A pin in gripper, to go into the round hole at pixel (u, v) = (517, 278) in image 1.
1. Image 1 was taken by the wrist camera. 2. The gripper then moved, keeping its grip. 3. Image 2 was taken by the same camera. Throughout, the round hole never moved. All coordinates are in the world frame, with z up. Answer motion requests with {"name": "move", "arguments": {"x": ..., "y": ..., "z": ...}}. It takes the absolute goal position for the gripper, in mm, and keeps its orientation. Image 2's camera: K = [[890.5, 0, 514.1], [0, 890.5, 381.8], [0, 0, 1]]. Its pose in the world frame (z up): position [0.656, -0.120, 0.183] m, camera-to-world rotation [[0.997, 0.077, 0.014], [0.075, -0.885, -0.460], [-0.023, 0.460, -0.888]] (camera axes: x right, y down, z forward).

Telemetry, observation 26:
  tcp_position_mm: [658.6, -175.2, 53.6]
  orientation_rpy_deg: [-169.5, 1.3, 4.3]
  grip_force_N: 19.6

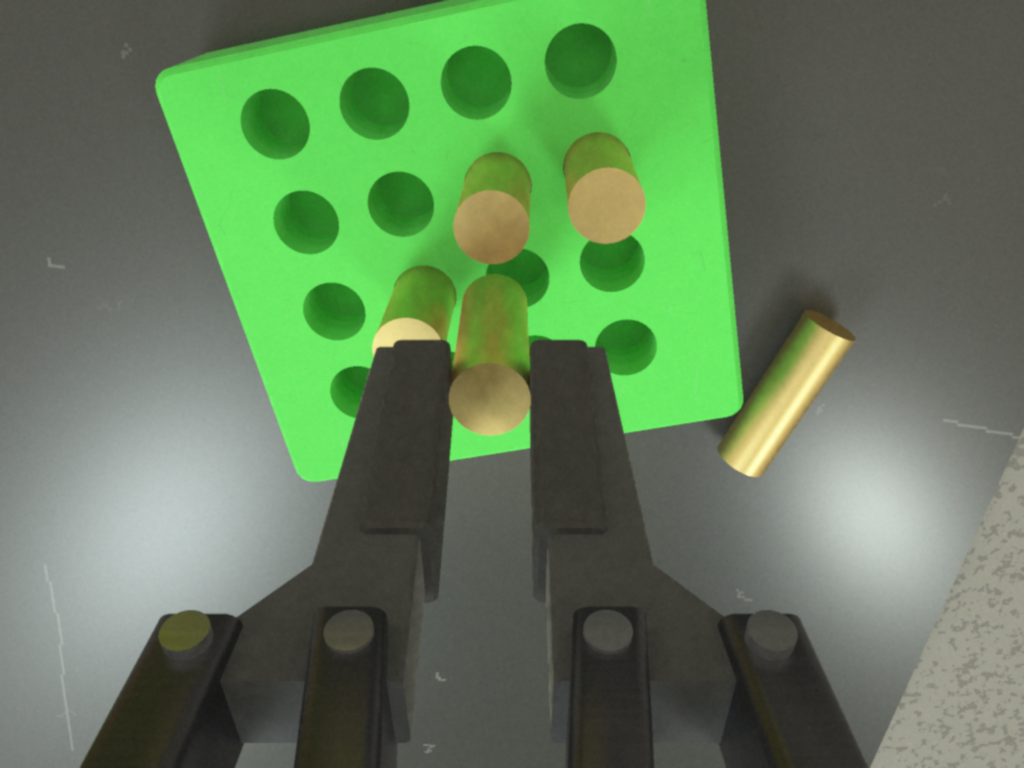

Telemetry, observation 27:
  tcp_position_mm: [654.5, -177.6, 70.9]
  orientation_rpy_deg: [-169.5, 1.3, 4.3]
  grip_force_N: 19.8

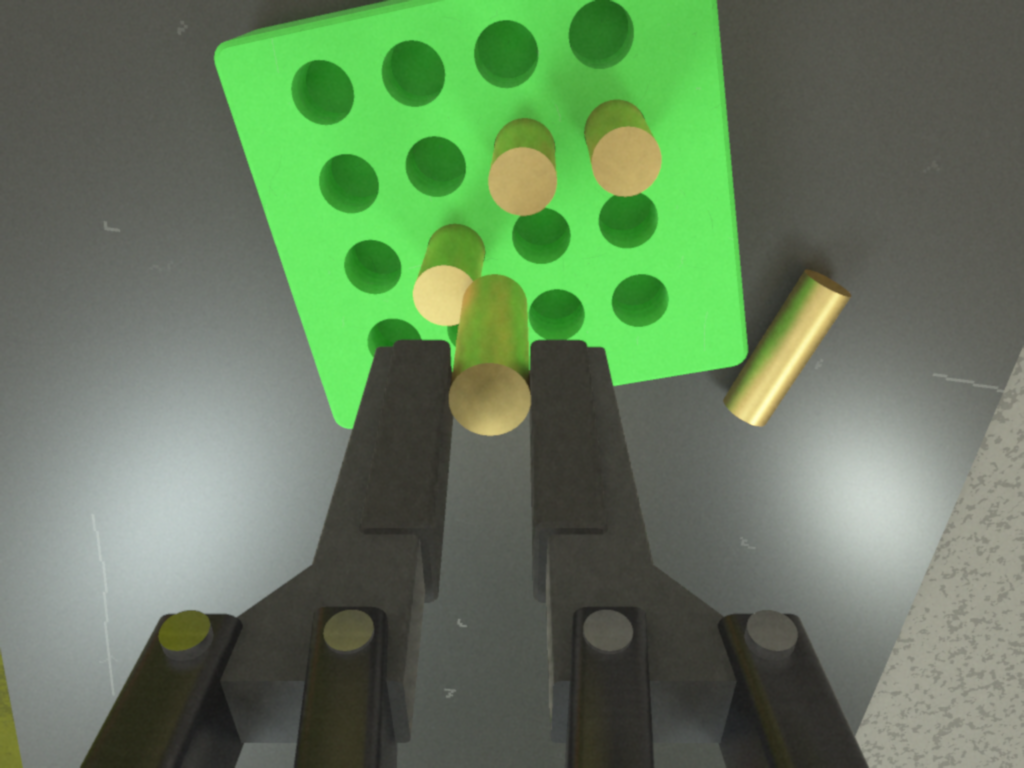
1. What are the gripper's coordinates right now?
[654.5, -177.6, 70.9]

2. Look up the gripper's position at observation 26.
[658.6, -175.2, 53.6]

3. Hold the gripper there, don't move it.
{"name": "move", "arguments": {"x": 654.5, "y": -177.6, "z": 70.9}}
